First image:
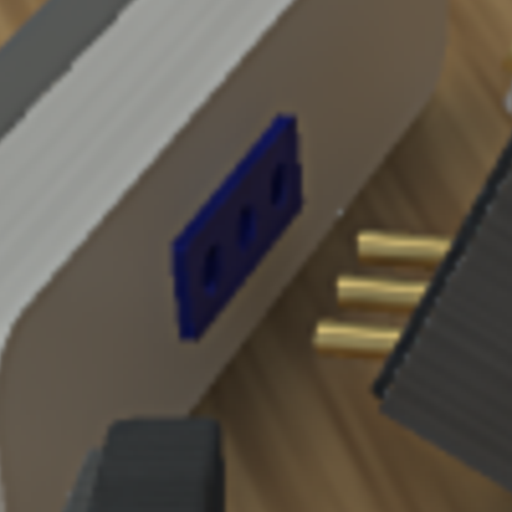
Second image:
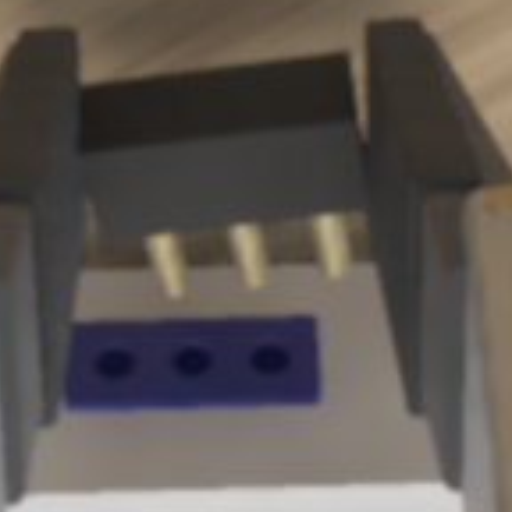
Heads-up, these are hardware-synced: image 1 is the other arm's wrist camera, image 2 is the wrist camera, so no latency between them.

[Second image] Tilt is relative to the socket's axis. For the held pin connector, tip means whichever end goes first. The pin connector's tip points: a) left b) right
b
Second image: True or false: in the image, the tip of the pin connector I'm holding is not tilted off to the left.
True
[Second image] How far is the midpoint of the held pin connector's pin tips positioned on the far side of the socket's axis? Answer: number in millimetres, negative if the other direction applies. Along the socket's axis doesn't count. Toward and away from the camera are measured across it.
+1.2
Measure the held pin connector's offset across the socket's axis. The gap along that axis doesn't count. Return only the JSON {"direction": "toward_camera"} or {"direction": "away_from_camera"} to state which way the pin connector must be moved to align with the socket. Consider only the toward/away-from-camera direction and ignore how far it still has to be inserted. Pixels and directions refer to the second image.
{"direction": "toward_camera"}
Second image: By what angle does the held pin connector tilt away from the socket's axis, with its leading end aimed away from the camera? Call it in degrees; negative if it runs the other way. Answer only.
-1
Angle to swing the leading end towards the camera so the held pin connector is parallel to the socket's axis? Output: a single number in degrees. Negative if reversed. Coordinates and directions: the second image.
-1
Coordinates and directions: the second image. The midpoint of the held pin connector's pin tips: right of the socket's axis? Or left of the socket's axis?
right
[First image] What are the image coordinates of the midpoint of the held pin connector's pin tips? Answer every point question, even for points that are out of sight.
[340, 291]
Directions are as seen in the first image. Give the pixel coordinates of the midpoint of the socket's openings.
[247, 226]
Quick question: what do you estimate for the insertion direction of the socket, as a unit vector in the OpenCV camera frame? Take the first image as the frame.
[-0.94, -0.17, 0.30]
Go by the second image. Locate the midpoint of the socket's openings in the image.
[192, 357]
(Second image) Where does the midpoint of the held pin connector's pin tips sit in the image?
[254, 274]
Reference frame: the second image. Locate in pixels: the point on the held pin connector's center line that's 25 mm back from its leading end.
[213, 100]
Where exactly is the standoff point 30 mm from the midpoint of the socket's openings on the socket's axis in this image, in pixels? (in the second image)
[182, 165]
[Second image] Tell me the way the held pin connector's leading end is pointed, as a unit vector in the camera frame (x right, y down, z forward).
[0.15, 0.69, 0.71]
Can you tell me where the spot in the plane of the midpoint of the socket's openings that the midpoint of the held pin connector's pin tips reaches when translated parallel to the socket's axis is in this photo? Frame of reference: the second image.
[255, 346]
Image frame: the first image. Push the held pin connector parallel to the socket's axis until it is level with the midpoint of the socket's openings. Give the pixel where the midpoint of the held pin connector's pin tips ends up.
[220, 272]
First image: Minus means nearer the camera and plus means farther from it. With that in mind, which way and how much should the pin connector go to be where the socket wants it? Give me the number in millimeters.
+4.8 mm
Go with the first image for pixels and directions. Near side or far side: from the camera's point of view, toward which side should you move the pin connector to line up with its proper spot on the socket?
Far side
